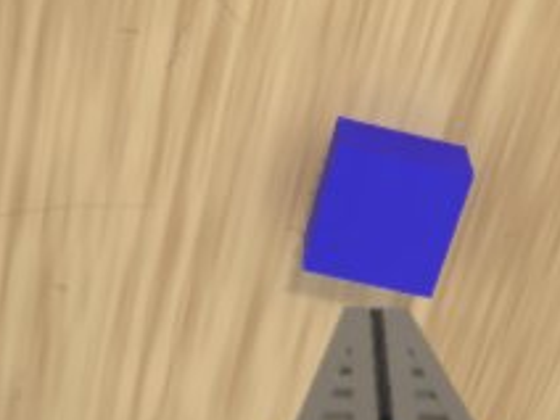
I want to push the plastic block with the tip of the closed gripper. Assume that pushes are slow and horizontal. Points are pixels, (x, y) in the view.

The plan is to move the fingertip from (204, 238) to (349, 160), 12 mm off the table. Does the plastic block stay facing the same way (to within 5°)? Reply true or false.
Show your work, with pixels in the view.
In the view, it goes mostly right.
The center of mass is at (385, 208).
The push's line passes above the center of mass.
Pushing right, above the center of mass, turns it clockwise.
Answer: false
